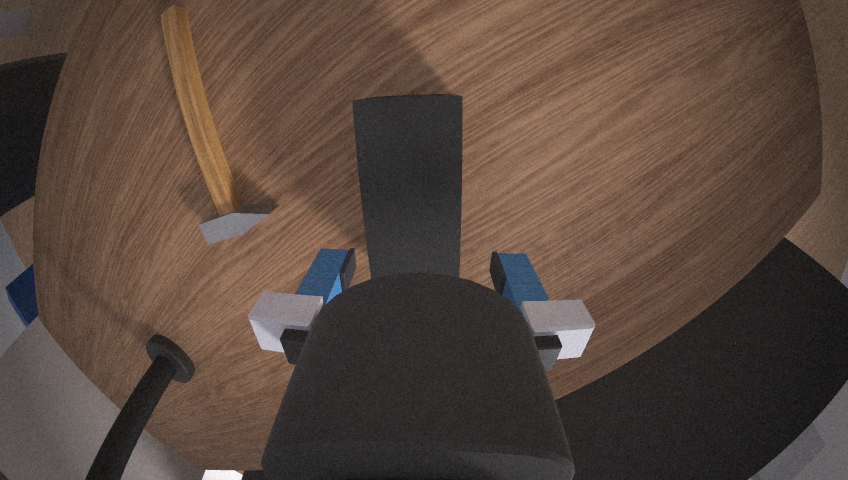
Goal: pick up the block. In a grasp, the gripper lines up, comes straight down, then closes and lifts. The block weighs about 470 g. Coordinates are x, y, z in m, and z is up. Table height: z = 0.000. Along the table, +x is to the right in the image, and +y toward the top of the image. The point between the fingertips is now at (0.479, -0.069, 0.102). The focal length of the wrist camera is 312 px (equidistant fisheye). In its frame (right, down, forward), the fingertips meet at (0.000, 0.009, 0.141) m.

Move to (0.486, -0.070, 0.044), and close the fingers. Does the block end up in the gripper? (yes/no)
no
